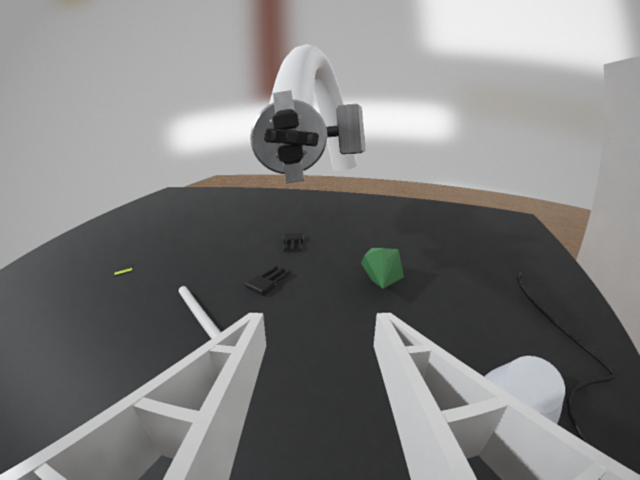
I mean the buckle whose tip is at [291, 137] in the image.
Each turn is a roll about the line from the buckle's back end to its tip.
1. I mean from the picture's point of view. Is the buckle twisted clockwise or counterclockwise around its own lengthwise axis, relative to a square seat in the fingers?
clockwise

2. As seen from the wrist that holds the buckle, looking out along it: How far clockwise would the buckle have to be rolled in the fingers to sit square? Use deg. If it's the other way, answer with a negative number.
14
